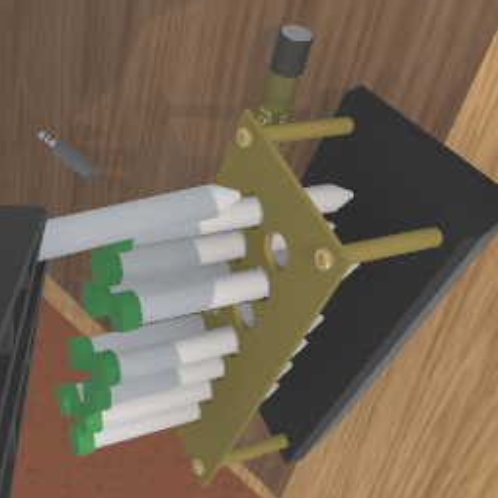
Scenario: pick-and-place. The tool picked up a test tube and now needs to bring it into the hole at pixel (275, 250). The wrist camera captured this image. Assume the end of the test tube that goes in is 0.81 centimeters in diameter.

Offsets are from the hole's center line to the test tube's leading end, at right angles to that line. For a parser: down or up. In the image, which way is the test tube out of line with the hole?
up
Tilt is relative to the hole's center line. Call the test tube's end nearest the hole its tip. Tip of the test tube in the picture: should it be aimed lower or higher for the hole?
lower
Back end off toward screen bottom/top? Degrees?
Toward screen bottom, 4°
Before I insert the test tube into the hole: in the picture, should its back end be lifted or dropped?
Lifted
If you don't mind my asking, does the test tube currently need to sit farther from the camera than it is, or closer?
farther
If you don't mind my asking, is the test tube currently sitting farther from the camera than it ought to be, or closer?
closer
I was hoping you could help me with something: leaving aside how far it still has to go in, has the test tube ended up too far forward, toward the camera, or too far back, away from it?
forward
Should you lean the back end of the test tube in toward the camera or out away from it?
away
